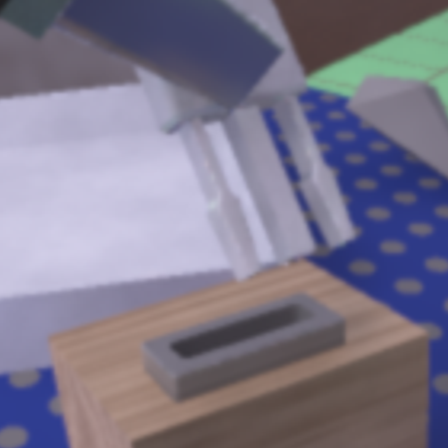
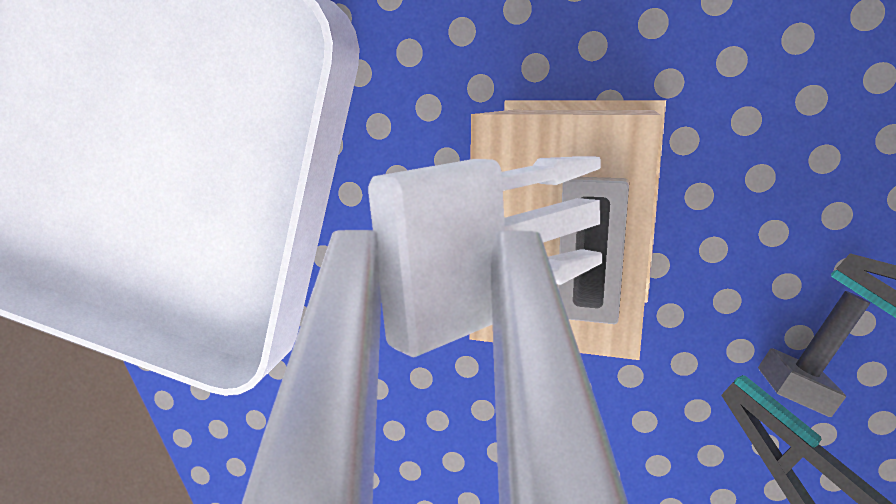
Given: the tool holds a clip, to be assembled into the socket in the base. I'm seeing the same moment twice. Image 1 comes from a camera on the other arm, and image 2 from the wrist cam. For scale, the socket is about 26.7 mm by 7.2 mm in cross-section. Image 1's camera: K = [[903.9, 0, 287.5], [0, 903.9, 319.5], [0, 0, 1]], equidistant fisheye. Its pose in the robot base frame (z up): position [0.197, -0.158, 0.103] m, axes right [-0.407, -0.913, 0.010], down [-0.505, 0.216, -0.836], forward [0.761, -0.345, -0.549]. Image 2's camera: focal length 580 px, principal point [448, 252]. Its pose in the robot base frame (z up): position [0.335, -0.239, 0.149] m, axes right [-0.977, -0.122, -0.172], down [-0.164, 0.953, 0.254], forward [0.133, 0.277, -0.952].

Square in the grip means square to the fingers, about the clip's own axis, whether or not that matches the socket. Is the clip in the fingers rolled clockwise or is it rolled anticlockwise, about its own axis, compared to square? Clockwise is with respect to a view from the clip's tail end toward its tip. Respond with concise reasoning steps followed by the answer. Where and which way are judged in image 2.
Across its tip, its midline runs from [588, 156] to [591, 262]
Square in the fingers, that would run from [595, 157] to [584, 260]
So it's rolled about 8° anticlockwise
Answer: Anticlockwise
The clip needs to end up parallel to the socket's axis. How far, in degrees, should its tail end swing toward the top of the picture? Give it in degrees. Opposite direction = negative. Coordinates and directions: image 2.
3
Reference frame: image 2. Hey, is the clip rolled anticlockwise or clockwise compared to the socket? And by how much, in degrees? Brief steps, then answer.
Across its tip, its midline runs from [588, 156] to [591, 262]
Matched to the socket, that would run from [592, 156] to [587, 261]
So it's rolled about 4° anticlockwise
Answer: Anticlockwise, 4 degrees
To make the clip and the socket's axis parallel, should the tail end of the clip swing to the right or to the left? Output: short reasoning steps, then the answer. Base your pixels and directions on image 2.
Tip at [589, 210]
50 mm back along its center line: [397, 267]
If it were straight, that would be at [562, 278]
The difference has a component of 177.7 px to the left
At about 6.65 px/mm, that's 177.7 / 6.65 = 26.7 mm
Its tail end leans asin(26.7 / 50) = 32° that way, so its tip points to the right
Answer: Right
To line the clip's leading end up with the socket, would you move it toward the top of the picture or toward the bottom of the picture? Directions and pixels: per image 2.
Down
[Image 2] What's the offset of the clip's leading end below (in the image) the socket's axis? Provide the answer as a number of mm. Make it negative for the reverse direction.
-12.0
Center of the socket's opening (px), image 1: [243, 329]
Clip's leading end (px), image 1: [298, 259]
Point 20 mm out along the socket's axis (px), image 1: [233, 222]
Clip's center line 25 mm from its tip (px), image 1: [245, 130]
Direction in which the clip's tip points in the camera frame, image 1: [0.37, 0.93, -0.01]
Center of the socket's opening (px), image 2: [590, 253]
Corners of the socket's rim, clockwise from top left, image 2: [578, 196], [610, 197], [602, 309], [572, 306]
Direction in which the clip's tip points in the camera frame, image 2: [0.76, -0.22, 0.61]
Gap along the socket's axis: 10.1 mm
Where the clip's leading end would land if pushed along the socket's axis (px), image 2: [593, 202]
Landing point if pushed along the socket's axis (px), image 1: [301, 310]
